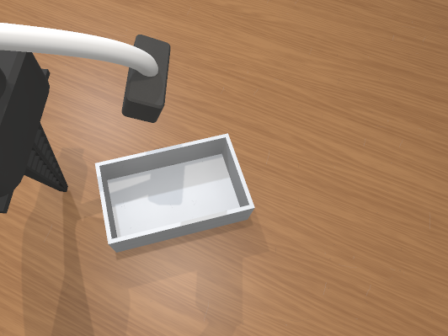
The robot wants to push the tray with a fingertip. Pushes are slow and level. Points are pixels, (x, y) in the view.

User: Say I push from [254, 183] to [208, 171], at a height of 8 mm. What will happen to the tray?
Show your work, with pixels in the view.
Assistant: In the view, it goes mostly left.
The center of mass is at [173, 194].
The push's line passes above the center of mass.
Pushing left, above the center of mass, turns it counterclockwise.
Answer: It slides, and turns counterclockwise by about 10° (seen from above).
